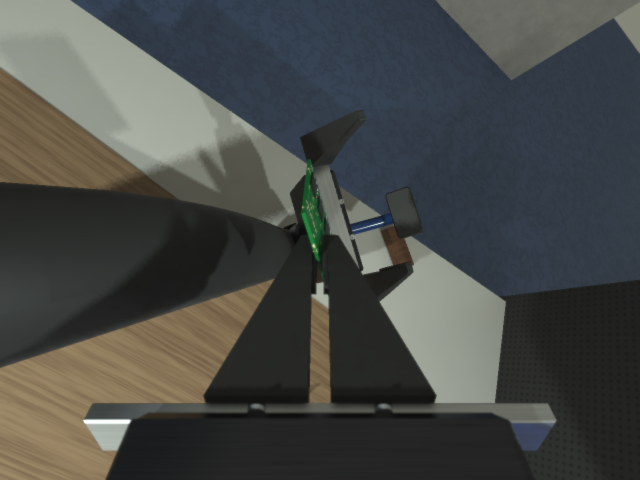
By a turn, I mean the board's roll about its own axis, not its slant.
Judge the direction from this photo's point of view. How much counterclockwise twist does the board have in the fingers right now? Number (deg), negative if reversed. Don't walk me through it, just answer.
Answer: 14.0
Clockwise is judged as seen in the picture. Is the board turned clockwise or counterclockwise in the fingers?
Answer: counterclockwise
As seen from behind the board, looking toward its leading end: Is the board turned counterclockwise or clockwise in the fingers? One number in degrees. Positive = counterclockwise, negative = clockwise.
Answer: 14.0
